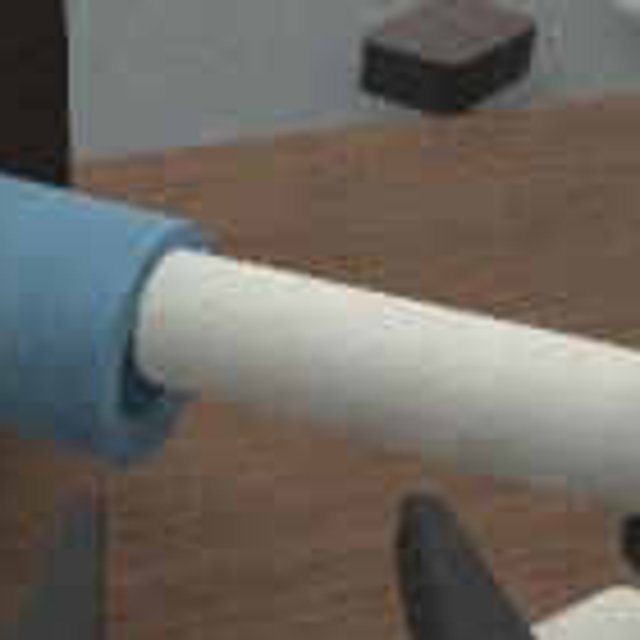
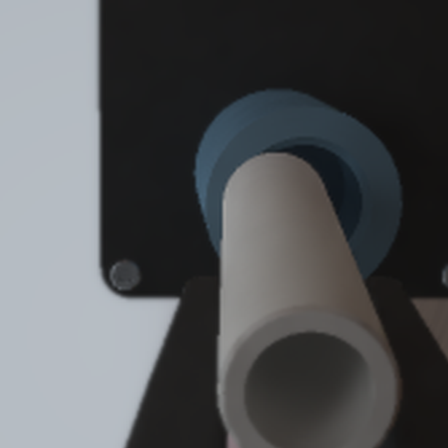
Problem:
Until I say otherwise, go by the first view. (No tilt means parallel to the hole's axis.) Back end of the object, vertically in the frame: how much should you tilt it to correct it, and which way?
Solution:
2°, down
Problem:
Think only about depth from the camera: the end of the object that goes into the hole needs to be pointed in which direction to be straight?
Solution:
Toward the camera
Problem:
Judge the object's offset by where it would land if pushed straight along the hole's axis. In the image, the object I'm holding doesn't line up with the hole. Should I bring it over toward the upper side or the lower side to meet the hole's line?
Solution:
lower
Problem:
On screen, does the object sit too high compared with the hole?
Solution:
Yes
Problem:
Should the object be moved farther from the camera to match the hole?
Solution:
Yes
